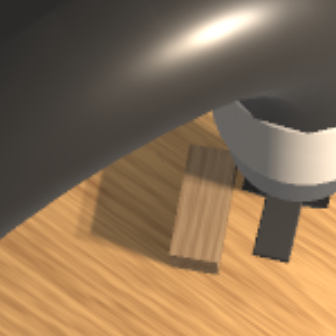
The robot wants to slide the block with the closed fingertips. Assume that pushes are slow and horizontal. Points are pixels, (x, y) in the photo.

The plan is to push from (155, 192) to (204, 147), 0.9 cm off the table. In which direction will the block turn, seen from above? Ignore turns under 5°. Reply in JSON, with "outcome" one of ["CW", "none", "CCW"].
{"outcome": "CW"}
